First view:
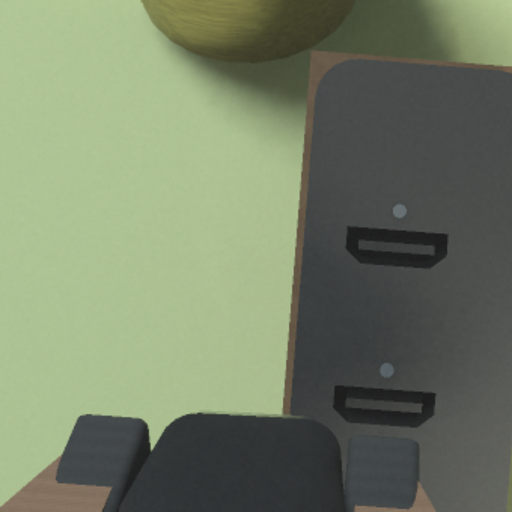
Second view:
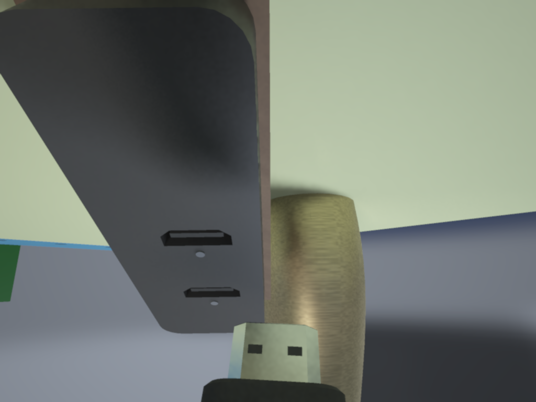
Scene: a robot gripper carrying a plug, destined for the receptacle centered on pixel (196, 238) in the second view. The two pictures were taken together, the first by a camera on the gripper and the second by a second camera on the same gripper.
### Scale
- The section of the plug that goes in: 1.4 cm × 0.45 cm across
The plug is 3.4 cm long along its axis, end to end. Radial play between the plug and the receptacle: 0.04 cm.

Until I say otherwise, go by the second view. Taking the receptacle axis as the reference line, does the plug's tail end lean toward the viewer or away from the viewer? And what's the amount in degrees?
away, 1°

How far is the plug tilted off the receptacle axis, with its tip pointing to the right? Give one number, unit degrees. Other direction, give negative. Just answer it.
+4

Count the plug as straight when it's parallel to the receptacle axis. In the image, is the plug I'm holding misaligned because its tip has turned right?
Yes
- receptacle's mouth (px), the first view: [383, 407]
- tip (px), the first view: [256, 430]
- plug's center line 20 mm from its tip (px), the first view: [240, 494]
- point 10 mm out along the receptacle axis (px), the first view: [384, 428]
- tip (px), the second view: [275, 328]
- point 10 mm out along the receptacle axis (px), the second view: [188, 280]
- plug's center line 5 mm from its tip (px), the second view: [274, 359]
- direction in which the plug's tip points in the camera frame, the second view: [0.05, -0.71, 0.70]
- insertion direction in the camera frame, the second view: [-0.01, -0.71, 0.70]
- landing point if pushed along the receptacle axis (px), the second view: [273, 240]
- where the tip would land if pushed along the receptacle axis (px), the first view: [274, 390]
